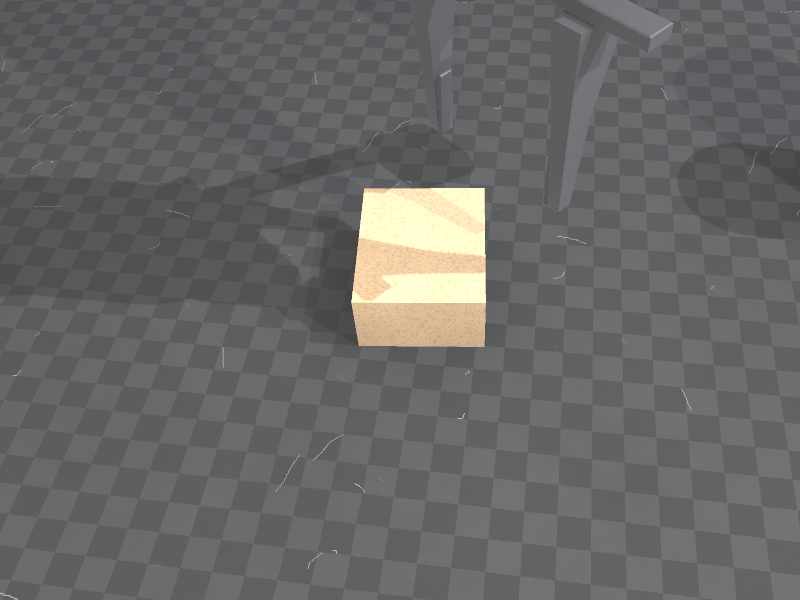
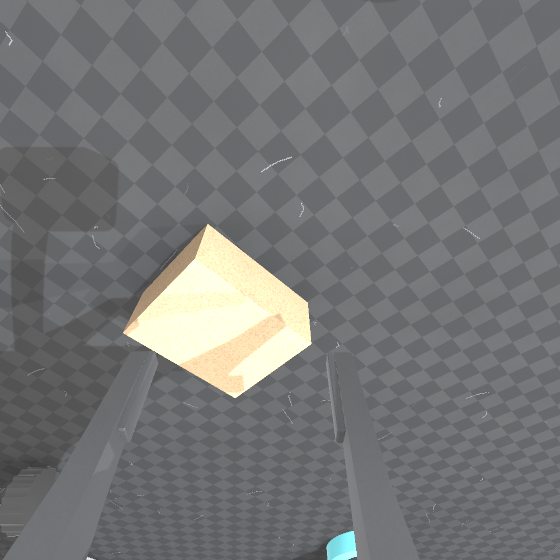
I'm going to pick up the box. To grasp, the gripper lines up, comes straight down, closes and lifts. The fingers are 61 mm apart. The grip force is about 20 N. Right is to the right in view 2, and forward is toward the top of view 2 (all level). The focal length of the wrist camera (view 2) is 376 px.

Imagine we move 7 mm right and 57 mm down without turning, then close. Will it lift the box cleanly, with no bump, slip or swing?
No

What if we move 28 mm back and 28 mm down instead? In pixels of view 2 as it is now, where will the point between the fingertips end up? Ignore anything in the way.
(250, 355)

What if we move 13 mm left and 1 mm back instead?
(205, 358)

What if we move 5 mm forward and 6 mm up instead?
(239, 360)

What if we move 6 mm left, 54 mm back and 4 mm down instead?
(235, 435)
